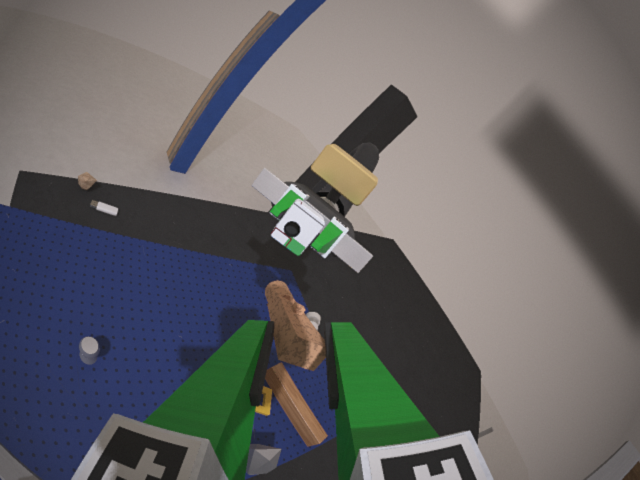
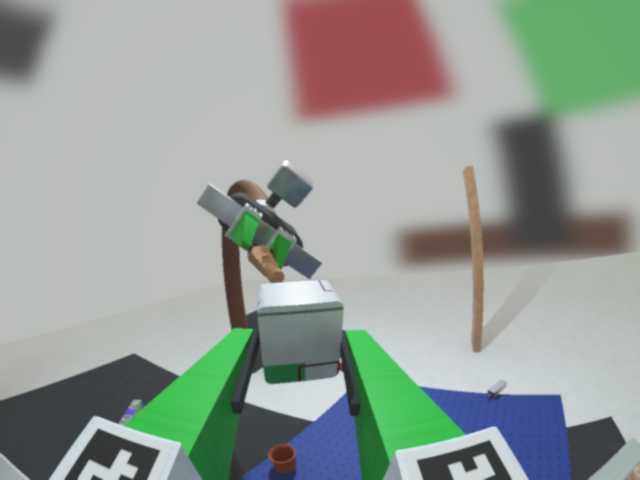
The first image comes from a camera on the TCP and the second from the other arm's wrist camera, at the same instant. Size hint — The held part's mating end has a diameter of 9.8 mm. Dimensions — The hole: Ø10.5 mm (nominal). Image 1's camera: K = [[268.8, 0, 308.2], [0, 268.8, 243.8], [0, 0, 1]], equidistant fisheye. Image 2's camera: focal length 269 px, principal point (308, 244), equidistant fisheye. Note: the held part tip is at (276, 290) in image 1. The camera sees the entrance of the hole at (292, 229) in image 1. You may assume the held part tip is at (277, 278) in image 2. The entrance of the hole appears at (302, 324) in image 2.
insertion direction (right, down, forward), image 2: [0.18, 0.25, -0.95]
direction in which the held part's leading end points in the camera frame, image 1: [-0.32, -0.34, 0.88]
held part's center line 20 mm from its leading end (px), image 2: (265, 264)
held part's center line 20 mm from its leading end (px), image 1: (288, 318)
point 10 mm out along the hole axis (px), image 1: (290, 233)
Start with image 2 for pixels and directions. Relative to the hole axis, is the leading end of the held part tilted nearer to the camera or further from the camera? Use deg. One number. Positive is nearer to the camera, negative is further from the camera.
-12
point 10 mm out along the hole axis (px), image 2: (298, 311)
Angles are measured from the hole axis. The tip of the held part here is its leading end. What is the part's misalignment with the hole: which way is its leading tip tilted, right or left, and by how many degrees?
Right, 16 degrees
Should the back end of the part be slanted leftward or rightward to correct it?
It should be slanted rightward.
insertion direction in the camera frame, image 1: [0.01, -0.28, 0.96]
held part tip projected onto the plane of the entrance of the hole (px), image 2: (290, 346)
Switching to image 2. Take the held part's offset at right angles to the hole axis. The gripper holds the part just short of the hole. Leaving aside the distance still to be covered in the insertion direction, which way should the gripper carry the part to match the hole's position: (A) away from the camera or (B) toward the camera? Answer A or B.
B
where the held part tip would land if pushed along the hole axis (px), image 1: (289, 244)
